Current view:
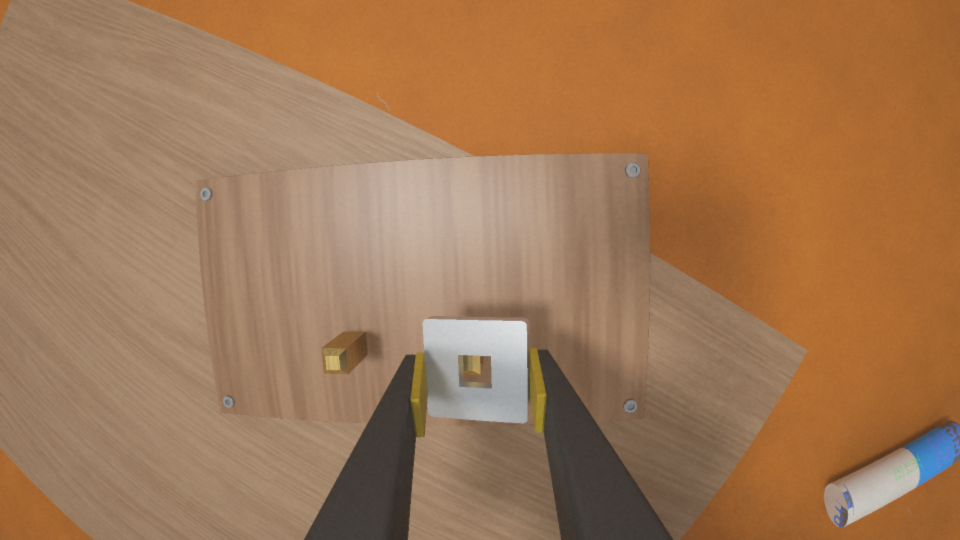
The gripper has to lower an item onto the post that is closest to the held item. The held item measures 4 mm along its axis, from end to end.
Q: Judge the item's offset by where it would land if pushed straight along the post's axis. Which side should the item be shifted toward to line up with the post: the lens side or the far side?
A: the far side

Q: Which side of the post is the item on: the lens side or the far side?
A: the lens side

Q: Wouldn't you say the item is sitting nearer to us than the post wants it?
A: Yes

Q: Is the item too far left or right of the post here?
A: right

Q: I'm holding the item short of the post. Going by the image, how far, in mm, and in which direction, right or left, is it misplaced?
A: 3.9 mm, right

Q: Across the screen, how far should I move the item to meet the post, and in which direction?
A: 3.9 mm to the left

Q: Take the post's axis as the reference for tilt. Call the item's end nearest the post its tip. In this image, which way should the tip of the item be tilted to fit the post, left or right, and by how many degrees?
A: Left, 11 degrees

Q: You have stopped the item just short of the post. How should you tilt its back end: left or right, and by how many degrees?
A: Right, 11°

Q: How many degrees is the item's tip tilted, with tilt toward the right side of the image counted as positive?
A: 11°
